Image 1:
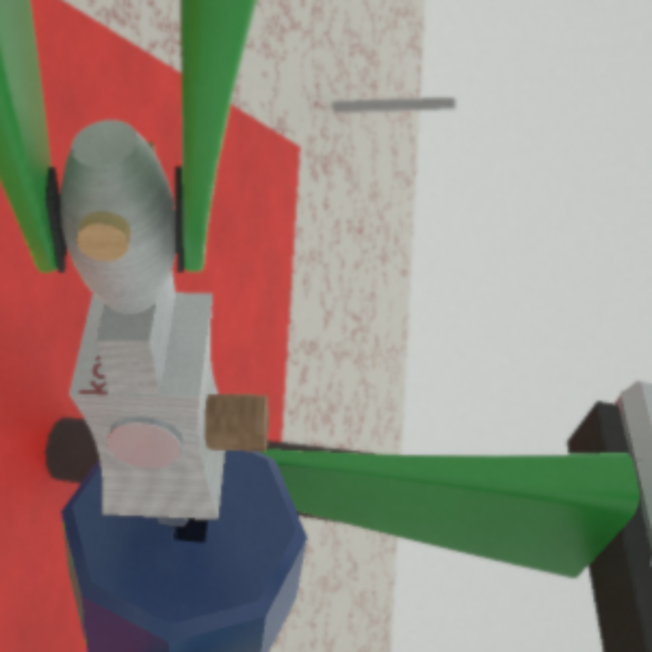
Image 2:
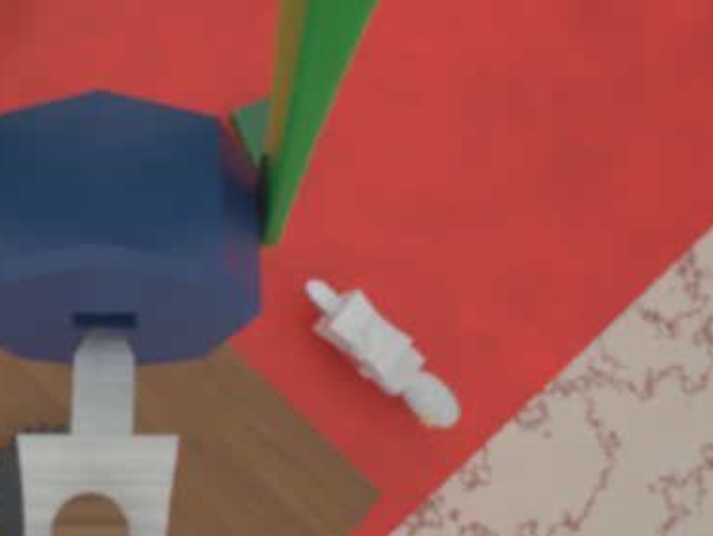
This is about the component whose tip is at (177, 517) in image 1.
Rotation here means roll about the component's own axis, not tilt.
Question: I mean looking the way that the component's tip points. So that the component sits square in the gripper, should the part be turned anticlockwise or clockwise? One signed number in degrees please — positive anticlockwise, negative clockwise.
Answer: 6

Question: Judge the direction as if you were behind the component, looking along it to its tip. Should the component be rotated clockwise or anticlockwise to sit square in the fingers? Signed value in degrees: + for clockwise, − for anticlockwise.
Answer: -6

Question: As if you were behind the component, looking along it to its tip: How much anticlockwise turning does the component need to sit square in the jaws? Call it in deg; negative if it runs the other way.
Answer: 6
